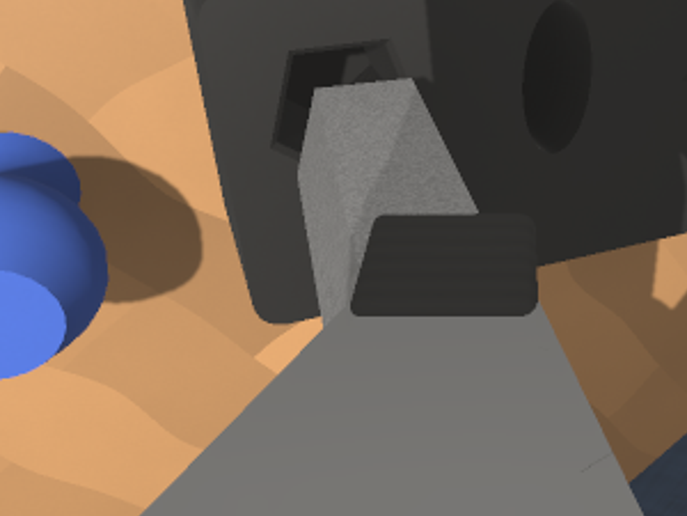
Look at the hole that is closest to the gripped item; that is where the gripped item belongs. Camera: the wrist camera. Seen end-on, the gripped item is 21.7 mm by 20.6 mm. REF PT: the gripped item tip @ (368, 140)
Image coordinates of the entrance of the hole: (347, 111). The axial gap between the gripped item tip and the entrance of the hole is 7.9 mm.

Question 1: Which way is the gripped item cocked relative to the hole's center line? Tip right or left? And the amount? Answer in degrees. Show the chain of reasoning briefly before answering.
Tip at (368, 140)
20 mm back along its center line: (391, 208)
If it were straight, that would be at (409, 201)
The difference has a component of 18.2 px left
At about 7.71 px/mm, that's 18.2 / 7.71 = 2.4 mm
Its rear end leans asin(2.4 / 20) = 7° that way, so its tip points right
Final answer: 7 degrees right

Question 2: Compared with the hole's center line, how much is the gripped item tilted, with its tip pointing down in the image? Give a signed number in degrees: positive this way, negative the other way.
-1

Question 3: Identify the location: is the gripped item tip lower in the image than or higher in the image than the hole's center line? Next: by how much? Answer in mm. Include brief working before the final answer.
Tip at (368, 140), hole at (347, 111)
Gap along the axis ≈ 7.9 mm
Pushed straight in, it lands at (355, 119)
Its miss has a component of 9.2 px down in the image
Scale that way ≈ 6.17 px/mm
Offset = 9.2 / 6.17 = 1.5 mm
Final answer: 1.5 mm lower
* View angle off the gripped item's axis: 27 degrees
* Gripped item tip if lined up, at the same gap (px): (361, 131)
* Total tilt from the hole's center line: 7 degrees
